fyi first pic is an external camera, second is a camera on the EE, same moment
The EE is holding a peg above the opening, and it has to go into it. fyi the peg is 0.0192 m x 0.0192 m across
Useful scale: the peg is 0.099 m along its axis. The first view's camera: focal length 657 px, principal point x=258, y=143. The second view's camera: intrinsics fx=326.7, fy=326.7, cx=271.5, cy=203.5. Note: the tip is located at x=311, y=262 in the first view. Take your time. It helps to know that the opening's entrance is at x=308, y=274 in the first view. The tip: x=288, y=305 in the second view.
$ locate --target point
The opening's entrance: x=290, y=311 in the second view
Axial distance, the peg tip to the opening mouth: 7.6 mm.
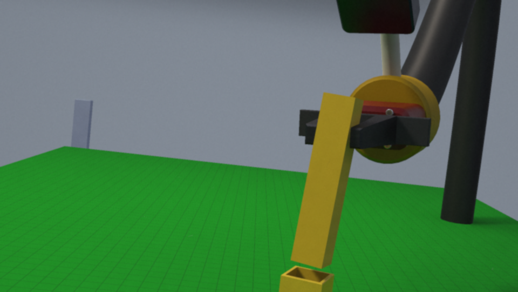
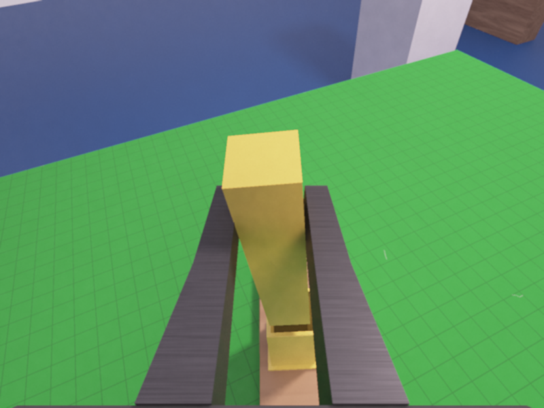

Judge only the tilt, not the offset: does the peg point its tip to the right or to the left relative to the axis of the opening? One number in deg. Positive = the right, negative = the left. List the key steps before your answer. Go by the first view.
Tip at x=311, y=262
50 mm back along its center line: x=327, y=179
If it were straight, that would be at x=321, y=178
The difference has a component of 6.4 px to the right
At about 1.72 px/mm, that's 6.4 / 1.72 = 3.7 mm
Its back end leans asin(3.7 / 50) = 4° that way, so its tip points to the left
Answer: -4
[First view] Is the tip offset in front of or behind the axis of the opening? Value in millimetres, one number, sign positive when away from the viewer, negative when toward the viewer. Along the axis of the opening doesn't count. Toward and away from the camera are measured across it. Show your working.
The first view: tip at x=311, y=262, opening at x=308, y=274
The second view: tip at x=288, y=305, opening at x=290, y=311
Let g be the gap along the axis, d the offset away from the first view's camera, and s the offset to the right in the first view
s ≈ 0.9 mm
In the first view it looks 7.3 mm out along the axis: 0.96 g + 0.27 d = 7.3
In the second view it looks 2.9 mm out along the axis: 0.41 g - 0.86 d - 0.29 s = 2.9
Solving: g = 7.6 mm, d = 0.0 mm
Answer: 0.0
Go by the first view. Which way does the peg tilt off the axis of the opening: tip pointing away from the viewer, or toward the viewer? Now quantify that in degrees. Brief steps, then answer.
If it were straight, the peg would be seen about 75° from end-on
It's seen about 78° from end-on
Its back end leans 78 - 75 = 3° away from the viewer, so its tip points toward the viewer
Answer: 3° toward
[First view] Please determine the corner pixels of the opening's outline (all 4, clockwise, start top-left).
x=285, y=274, x=297, y=266, x=330, y=274, x=319, y=282
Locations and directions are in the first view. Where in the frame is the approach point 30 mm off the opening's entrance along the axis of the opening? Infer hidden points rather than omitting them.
x=314, y=224
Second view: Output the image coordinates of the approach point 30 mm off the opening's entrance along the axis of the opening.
x=290, y=281
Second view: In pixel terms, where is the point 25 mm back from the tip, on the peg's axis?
x=284, y=283
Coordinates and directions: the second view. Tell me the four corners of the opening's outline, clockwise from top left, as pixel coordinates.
x=269, y=293, x=309, y=291, x=313, y=330, x=270, y=332
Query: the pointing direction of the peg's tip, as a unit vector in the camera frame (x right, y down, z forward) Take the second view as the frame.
[0.11, 0.62, 0.78]
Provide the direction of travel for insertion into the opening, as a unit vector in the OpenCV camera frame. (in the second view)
[0.05, 0.68, 0.73]
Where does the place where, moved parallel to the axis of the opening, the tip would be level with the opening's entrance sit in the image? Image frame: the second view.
x=289, y=311
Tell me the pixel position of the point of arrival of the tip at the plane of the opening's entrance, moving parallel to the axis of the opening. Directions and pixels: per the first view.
x=309, y=274
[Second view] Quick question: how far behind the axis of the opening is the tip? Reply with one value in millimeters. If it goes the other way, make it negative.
-0.3
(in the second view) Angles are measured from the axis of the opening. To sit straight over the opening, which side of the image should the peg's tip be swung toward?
Left
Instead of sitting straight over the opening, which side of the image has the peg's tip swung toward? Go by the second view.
Right
